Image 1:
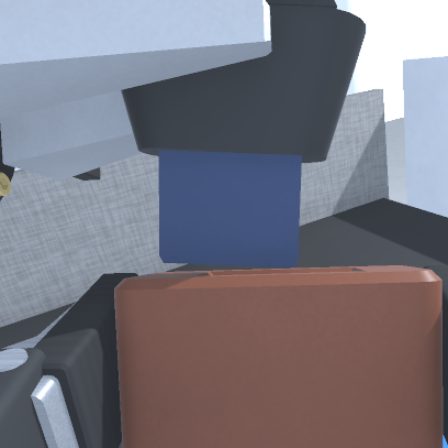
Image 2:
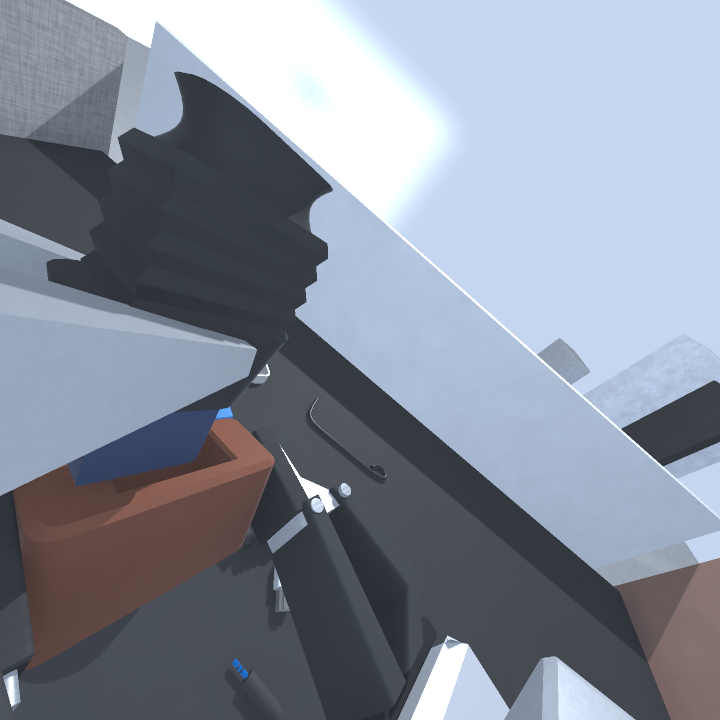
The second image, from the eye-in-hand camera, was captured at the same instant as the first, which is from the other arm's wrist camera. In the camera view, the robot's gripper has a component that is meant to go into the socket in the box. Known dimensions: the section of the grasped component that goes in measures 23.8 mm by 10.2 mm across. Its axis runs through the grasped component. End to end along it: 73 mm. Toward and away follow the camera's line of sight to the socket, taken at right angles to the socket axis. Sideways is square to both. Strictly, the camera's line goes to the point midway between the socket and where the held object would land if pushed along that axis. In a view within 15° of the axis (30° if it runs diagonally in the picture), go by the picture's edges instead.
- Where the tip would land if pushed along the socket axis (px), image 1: [232, 272]
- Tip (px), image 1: [232, 261]
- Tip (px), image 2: [134, 457]
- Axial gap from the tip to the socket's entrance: 2.0 mm
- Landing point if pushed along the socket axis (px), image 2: [132, 464]
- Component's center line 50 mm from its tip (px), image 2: [217, 258]
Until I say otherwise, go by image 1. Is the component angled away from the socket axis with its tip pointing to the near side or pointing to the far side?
Far side
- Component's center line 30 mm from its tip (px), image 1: [235, 89]
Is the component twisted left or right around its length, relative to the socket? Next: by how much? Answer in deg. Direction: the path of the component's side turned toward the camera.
0 degrees
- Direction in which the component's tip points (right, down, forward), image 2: [-0.48, 0.85, 0.22]
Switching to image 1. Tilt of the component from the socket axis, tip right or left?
Left
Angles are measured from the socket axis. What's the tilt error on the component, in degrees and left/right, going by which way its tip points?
3° left
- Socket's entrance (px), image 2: [172, 455]
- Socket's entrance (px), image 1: [280, 271]
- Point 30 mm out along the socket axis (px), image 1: [275, 104]
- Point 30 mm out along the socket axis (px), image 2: [203, 349]
